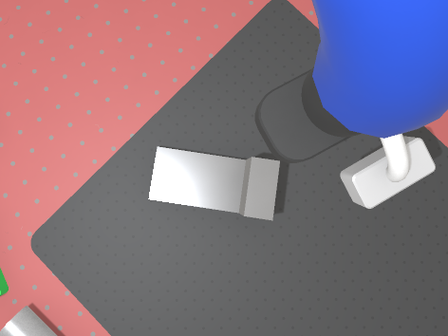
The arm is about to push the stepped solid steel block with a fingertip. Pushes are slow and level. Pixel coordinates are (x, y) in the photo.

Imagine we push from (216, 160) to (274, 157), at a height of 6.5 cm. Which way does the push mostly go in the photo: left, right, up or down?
right

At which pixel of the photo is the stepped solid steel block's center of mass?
(229, 184)

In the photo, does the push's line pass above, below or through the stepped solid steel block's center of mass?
Above it

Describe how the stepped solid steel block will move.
It slides, and turns clockwise by about 25° (seen from above).
